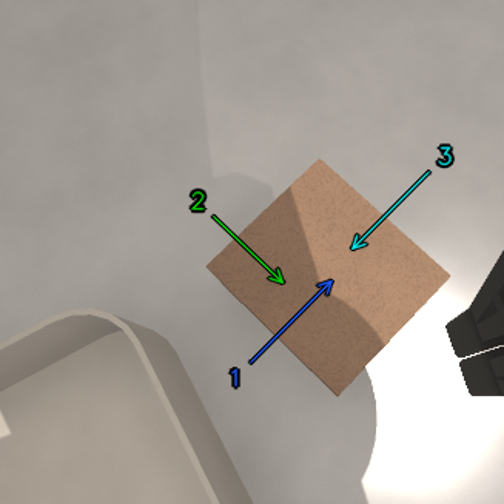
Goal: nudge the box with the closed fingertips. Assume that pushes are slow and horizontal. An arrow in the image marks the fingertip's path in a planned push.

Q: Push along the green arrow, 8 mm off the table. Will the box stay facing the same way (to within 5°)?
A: No
